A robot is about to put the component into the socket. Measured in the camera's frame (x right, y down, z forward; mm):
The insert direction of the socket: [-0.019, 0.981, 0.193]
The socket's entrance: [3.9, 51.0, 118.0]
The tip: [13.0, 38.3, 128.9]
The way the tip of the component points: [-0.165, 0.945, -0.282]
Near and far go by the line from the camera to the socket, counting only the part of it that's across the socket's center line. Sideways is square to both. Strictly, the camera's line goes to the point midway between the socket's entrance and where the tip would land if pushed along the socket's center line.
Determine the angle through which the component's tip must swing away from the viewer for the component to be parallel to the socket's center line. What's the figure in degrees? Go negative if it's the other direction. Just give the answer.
28

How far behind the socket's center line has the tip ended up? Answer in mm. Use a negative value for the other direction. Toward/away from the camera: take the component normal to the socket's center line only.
14

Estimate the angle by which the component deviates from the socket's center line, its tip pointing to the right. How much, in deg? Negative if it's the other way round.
-6

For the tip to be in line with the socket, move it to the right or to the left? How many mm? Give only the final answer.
8 mm left
